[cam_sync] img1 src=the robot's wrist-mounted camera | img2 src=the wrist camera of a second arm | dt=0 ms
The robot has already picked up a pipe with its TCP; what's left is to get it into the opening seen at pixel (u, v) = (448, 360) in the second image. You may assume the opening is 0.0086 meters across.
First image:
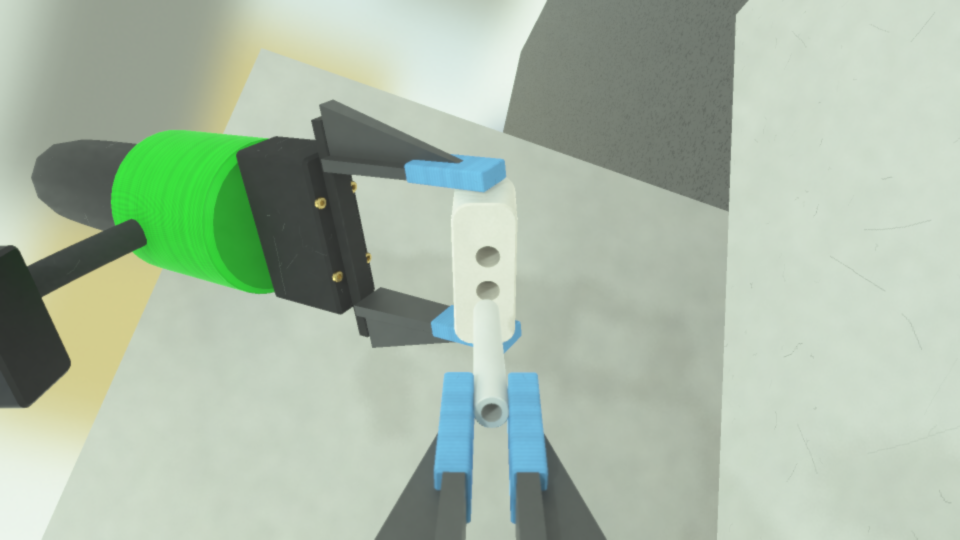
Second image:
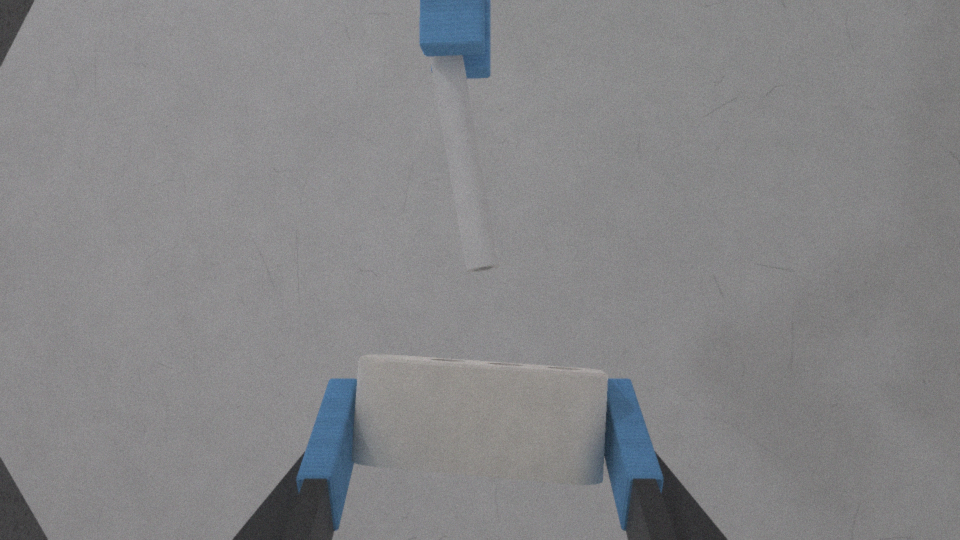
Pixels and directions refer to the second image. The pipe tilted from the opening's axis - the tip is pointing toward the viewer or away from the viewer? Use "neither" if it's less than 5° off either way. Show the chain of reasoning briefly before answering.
If it were straight, the pipe would be seen about 95° from end-on
It's seen about 98° from end-on
Its rear end leans 98 - 95 = 3° away from the viewer, so its tip points toward the viewer
Answer: neither
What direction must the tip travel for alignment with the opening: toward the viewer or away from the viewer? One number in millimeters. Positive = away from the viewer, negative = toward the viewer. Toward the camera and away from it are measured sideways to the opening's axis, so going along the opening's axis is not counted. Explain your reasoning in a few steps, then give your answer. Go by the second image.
The second image: tip at (483, 268), opening at (448, 360)
The first image: tip at (486, 311), opening at (487, 256)
Let g be the gap along the axis, d the offset away from the second image's camera, and s the offset to the right in the second image
s ≈ 7.2 mm
In the second image it looks 22.7 mm out along the axis: 1.0 g + 0.05 d = 22.7
In the first image it looks -0.3 mm across the axis (right is positive): 0.99 d + 0.13 s = -0.3
Solving: g = 22.8 mm, d = -1.2 mm
Answer: 1.2
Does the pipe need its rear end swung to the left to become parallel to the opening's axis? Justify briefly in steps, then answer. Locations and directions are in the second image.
Tip at (483, 268)
50 mm back along its center line: (449, 77)
If it were straight, that would be at (496, 70)
The difference has a component of 46.2 px to the left
At about 3.95 px/mm, that's 46.2 / 3.95 = 11.7 mm
Its rear end leans asin(11.7 / 50) = 14° that way, so its tip points to the right
Answer: no
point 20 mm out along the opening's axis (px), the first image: (487, 287)
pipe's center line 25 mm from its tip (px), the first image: (488, 342)
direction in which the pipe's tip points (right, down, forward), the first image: [-0.01, -0.30, 0.96]
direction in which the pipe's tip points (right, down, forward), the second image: [0.17, 0.98, -0.14]
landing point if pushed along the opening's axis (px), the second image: (477, 362)
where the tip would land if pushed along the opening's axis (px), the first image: (486, 274)
